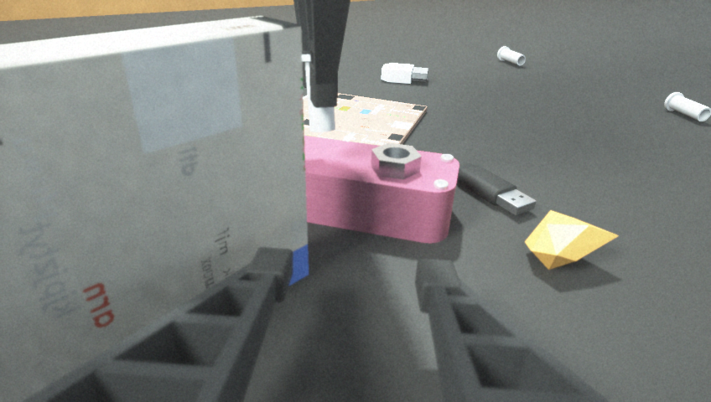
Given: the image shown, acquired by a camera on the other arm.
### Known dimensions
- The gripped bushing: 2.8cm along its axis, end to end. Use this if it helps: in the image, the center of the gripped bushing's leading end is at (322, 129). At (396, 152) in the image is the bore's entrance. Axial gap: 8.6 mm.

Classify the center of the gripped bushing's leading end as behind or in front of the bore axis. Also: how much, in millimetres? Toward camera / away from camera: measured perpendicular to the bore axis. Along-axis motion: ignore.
0 mm

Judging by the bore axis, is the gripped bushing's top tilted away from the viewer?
Yes

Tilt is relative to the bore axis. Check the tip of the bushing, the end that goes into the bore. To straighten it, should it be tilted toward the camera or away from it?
Away from it

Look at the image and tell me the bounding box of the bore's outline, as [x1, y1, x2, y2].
[382, 147, 409, 158]

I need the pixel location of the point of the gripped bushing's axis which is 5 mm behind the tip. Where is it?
(322, 117)

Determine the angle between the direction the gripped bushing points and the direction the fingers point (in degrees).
12

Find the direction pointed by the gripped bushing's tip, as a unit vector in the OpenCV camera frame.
[0.04, 0.94, 0.34]

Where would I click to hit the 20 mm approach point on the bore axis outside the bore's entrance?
(400, 104)

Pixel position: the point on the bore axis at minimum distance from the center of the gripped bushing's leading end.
(398, 132)

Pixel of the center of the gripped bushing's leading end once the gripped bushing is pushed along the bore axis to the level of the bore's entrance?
(322, 149)
